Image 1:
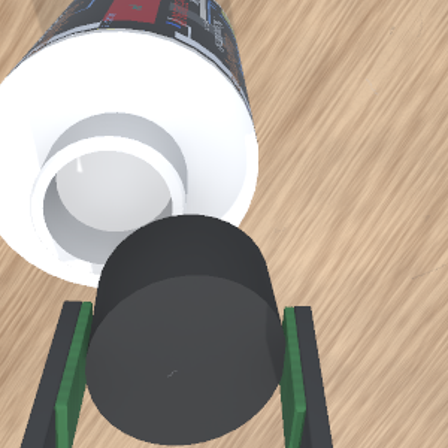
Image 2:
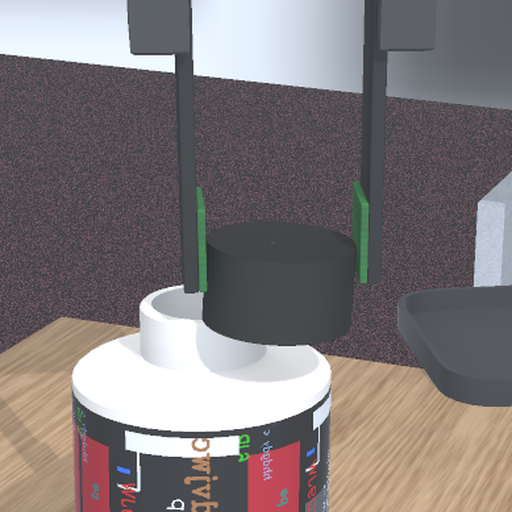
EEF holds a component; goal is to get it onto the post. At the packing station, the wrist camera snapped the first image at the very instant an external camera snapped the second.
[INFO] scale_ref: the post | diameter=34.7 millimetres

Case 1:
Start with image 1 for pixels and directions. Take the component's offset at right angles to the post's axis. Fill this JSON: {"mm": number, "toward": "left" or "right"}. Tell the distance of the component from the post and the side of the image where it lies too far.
{"mm": 19.6, "toward": "right"}
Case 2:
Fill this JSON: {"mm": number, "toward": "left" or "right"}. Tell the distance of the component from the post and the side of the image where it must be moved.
{"mm": 19.6, "toward": "left"}
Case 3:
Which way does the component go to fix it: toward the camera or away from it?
Toward the camera, 18.7 mm.
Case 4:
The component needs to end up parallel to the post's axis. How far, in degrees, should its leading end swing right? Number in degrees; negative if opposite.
3
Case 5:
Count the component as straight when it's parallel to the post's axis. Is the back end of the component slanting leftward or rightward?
It slants rightward.
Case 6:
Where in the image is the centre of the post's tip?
(108, 208)
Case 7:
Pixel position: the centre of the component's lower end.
(185, 290)
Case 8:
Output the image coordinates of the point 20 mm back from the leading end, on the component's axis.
(187, 354)
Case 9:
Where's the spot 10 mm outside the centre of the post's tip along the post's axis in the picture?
(101, 234)
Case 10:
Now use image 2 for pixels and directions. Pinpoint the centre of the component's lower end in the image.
(277, 321)
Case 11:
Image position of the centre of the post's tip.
(203, 302)
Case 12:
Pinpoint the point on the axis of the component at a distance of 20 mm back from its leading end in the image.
(281, 250)
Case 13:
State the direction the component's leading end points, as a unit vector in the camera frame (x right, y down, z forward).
[-0.11, 0.96, 0.26]
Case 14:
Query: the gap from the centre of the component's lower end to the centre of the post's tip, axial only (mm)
1.1 mm
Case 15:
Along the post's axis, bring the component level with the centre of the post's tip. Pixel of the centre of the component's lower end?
(277, 325)
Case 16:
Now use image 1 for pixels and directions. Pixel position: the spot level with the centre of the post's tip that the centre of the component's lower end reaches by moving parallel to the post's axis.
(185, 287)
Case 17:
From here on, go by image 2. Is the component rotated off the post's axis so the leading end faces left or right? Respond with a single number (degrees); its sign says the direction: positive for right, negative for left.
-3
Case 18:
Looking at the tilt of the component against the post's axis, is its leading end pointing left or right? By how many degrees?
left, 3°
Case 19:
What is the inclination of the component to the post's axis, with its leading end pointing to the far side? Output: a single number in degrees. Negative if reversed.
-1
